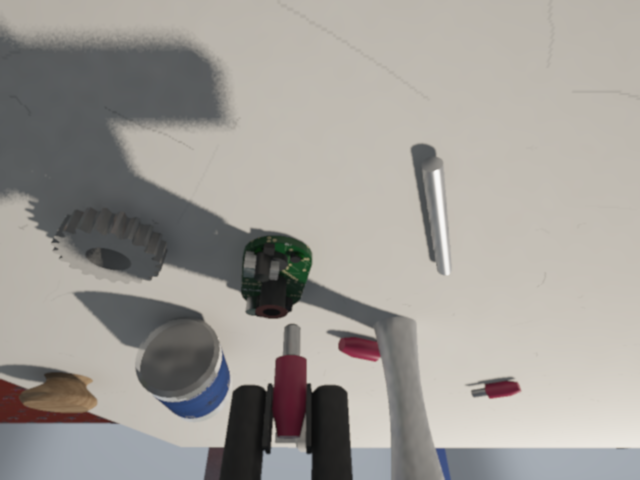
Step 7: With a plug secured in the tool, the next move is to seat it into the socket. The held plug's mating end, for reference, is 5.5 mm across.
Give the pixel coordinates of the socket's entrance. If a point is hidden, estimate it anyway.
[271, 312]
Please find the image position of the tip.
[292, 325]
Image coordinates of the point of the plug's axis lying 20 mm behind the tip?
[290, 391]
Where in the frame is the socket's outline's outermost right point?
[280, 312]
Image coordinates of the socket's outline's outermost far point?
[271, 315]
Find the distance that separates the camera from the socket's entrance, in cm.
12.0 cm
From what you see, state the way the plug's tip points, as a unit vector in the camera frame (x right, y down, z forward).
[-0.01, -0.80, 0.60]
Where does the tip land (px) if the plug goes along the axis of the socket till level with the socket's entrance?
[292, 312]
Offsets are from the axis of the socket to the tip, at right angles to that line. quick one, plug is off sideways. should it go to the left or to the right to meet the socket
to the left
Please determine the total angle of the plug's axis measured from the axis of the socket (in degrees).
0.7
